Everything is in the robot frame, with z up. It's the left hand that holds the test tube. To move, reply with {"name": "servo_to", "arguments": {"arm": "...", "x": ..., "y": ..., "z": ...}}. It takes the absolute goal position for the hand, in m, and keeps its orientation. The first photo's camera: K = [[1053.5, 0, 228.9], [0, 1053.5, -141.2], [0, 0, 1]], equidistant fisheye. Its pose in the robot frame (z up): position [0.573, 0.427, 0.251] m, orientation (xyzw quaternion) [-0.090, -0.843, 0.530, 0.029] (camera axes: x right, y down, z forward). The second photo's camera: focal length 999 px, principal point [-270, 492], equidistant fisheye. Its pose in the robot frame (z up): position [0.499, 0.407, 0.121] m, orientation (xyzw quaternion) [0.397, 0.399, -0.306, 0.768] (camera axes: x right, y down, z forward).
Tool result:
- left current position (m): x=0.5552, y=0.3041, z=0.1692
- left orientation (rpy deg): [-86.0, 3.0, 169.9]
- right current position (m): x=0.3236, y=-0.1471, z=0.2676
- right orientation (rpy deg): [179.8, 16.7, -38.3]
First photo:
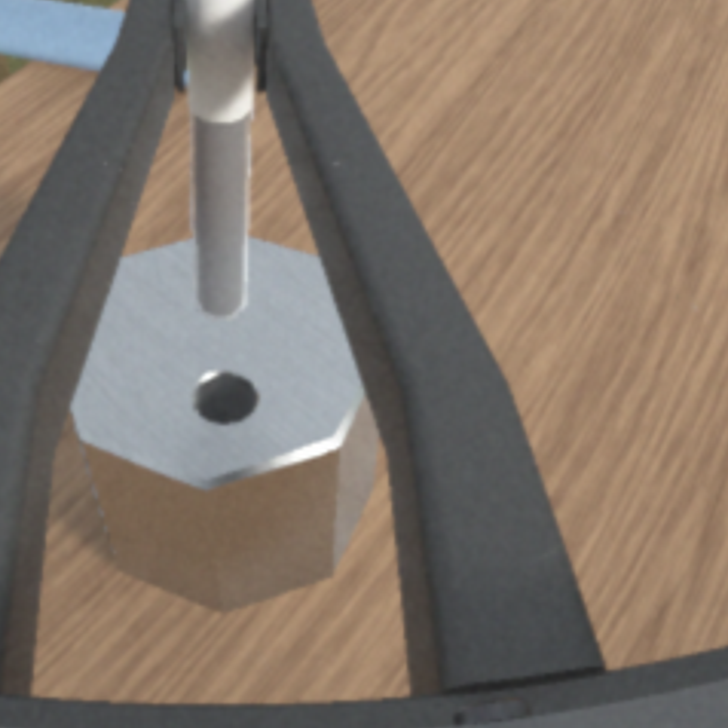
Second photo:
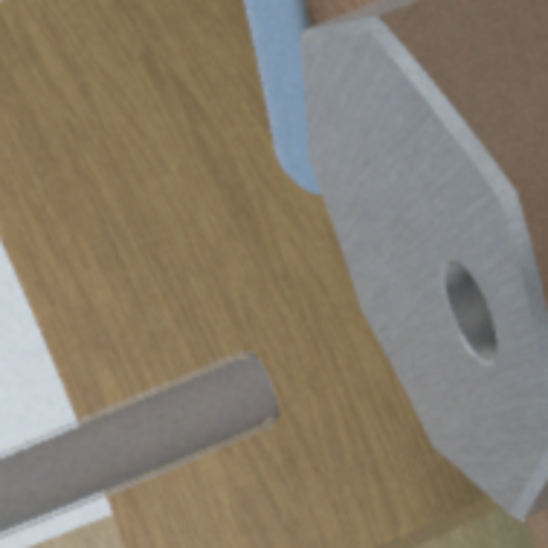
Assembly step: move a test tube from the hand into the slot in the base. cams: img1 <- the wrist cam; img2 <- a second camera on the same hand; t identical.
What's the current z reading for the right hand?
0.2676

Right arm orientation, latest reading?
[179.8, 16.7, -38.3]

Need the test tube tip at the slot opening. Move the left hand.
{"name": "servo_to", "arguments": {"arm": "left", "x": 0.5560, "y": 0.3059, "z": 0.1415}}
